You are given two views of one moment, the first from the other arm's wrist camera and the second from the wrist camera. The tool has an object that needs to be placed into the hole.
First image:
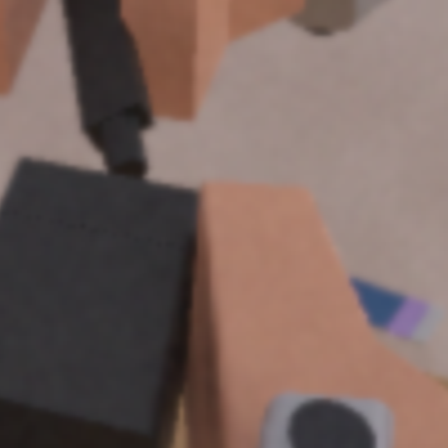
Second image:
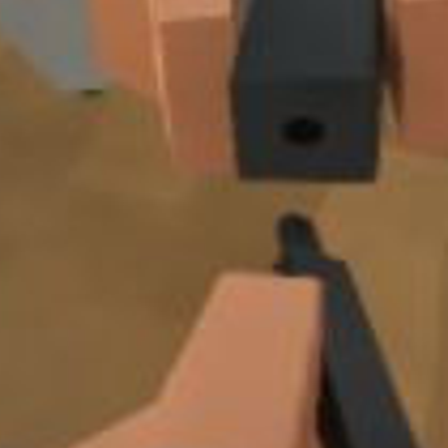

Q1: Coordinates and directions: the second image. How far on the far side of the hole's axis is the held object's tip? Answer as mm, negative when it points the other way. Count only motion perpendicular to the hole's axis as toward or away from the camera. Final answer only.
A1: 2.2

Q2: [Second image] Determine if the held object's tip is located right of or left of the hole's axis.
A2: right

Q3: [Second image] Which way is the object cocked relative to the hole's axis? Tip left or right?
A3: left

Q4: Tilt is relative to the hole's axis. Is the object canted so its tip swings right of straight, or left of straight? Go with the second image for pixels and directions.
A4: Left

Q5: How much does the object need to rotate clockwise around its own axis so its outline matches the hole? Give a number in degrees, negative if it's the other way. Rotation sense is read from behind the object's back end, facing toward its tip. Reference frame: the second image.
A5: -31.0

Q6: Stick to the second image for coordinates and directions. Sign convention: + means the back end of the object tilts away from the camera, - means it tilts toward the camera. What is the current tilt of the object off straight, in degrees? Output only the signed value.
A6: -7.9

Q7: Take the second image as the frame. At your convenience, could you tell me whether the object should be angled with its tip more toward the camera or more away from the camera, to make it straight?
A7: Toward
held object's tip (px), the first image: (127, 173)
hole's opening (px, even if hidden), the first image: (106, 242)
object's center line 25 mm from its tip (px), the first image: (96, 14)
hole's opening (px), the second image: (303, 131)
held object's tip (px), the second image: (294, 227)
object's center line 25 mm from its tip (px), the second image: (359, 417)
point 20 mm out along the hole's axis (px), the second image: (279, 265)
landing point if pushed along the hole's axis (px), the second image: (307, 149)
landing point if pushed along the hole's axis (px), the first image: (100, 264)

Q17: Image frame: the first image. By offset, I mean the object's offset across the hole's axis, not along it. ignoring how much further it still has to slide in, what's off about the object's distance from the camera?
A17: it's too far

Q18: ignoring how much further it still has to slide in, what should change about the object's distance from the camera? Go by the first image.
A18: make it closer

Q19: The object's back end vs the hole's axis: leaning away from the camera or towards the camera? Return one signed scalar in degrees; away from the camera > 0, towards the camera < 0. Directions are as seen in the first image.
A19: -0.8
